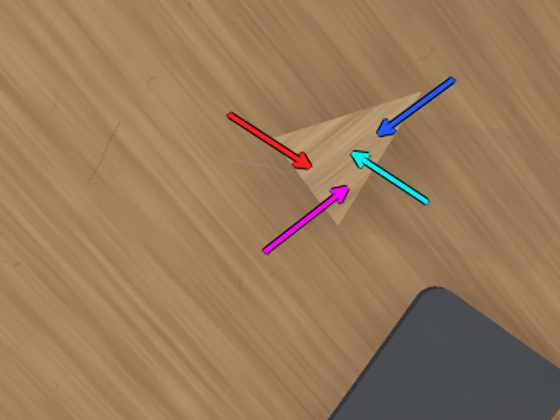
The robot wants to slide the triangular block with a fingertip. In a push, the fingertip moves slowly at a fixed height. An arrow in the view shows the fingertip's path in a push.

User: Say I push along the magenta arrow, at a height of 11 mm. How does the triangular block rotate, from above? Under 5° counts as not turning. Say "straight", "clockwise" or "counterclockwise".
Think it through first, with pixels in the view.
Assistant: The push goes from [265, 251] to [345, 188].
In the view, it goes mostly right.
The center of mass is at [340, 158].
The push's line passes below the center of mass.
Pushing right, below the center of mass, turns it counterclockwise.
Answer: counterclockwise
